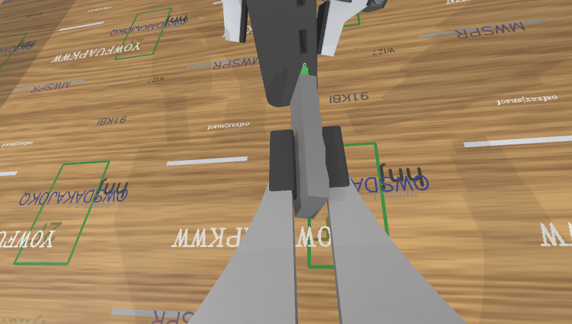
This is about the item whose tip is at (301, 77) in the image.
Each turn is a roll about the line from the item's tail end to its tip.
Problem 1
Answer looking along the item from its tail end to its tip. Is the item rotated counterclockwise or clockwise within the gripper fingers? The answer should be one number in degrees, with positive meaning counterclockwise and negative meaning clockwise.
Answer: -19
